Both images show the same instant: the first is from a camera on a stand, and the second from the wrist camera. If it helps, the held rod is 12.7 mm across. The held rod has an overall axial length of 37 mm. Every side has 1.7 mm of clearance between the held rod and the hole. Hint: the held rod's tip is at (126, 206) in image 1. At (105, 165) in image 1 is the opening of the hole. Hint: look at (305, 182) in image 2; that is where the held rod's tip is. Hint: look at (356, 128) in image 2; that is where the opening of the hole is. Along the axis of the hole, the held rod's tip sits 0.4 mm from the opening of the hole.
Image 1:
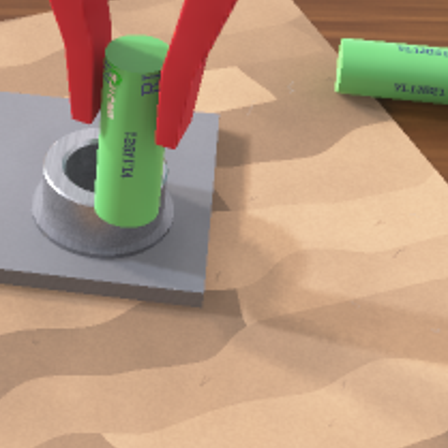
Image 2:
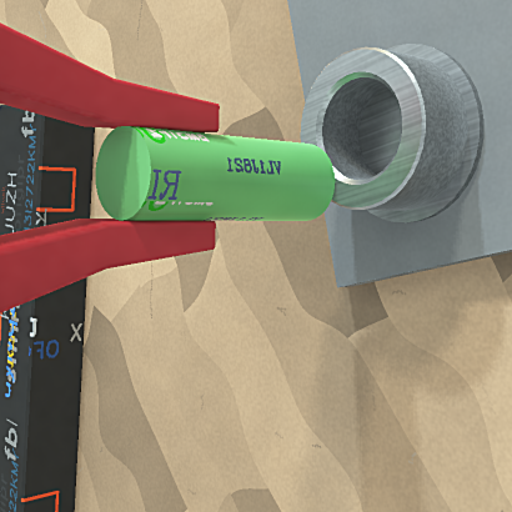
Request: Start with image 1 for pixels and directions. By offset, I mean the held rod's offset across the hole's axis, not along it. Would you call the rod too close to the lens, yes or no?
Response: Yes
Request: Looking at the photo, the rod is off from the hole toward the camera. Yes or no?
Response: Yes
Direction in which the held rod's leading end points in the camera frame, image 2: [0.73, 0.05, 0.68]
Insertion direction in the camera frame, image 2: [0.76, 0.04, 0.65]
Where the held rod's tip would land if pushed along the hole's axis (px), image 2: (307, 182)
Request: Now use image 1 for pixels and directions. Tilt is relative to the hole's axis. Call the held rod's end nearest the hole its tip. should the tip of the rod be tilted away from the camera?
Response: yes
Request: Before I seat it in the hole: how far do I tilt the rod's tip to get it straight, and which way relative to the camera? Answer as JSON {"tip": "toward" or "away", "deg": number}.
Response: {"tip": "away", "deg": 3}
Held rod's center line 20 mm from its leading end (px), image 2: (214, 177)
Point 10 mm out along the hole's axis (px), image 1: (107, 127)
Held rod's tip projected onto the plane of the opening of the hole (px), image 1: (126, 208)
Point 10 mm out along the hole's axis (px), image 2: (311, 123)
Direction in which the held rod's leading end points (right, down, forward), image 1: [-0.01, 0.82, 0.58]
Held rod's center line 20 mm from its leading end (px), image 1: (133, 125)
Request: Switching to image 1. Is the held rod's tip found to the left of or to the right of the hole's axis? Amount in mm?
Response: 4.8 mm right
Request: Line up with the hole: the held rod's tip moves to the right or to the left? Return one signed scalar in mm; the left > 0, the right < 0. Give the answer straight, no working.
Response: +4.8
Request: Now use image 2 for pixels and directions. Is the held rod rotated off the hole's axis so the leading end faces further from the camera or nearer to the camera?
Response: Further
